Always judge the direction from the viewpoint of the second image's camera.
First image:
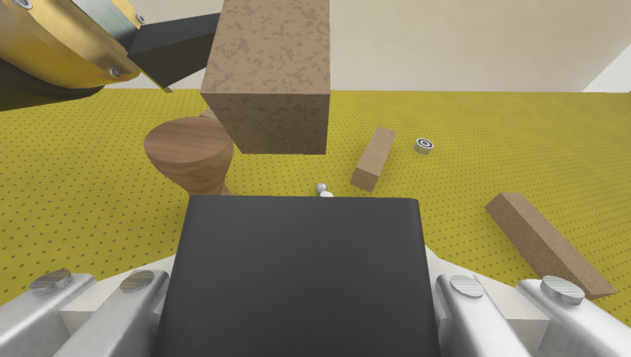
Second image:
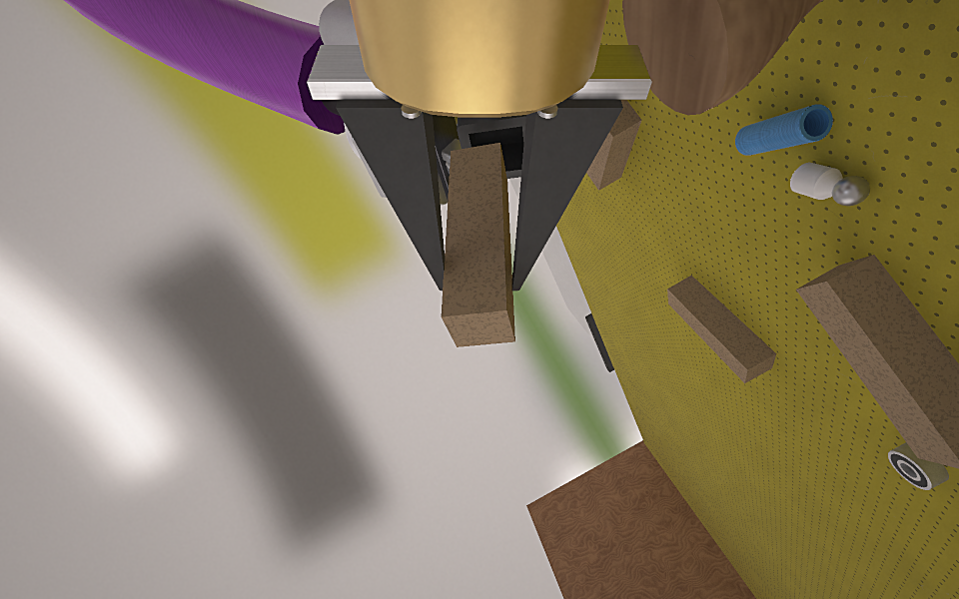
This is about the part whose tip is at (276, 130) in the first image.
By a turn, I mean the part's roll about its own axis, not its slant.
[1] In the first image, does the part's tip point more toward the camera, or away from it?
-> toward

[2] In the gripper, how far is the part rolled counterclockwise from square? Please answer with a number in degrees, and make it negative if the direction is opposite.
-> 11

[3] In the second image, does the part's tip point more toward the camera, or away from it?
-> away

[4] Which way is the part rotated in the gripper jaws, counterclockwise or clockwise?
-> counterclockwise
